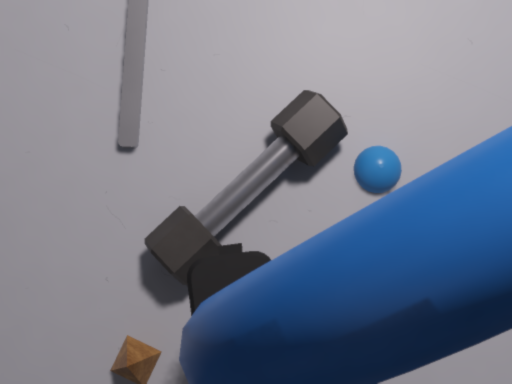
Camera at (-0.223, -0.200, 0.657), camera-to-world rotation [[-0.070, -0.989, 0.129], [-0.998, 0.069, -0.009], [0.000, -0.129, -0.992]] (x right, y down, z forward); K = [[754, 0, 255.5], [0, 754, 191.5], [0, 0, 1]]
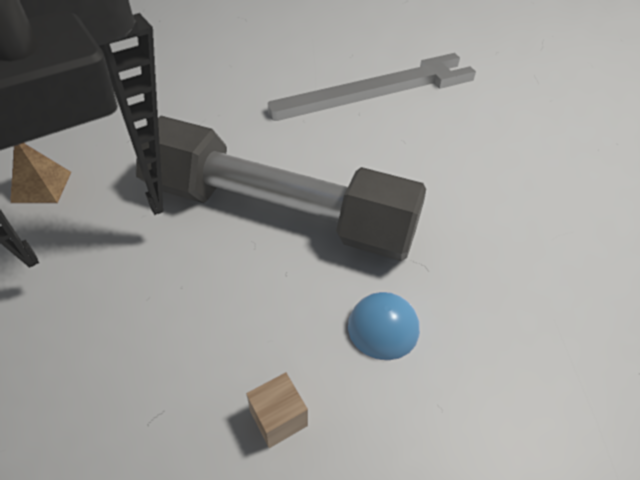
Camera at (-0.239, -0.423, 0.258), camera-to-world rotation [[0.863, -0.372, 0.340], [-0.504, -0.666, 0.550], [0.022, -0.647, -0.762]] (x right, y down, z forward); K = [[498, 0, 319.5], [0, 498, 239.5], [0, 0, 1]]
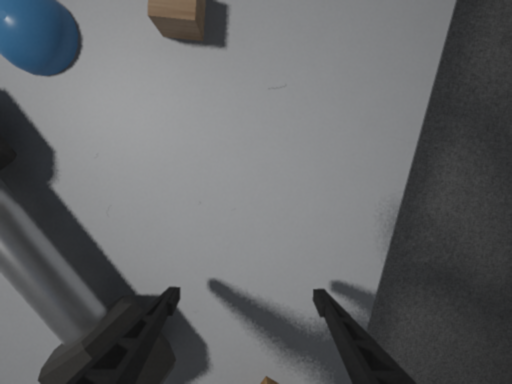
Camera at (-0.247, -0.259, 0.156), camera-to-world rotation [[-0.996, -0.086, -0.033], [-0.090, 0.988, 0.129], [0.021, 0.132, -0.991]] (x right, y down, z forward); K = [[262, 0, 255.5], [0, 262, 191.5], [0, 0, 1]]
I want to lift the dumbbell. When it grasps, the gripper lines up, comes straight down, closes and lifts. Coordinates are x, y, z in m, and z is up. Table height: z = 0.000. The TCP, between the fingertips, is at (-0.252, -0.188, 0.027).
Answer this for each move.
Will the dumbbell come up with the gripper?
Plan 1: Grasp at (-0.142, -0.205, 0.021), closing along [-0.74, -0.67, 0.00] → Yes.
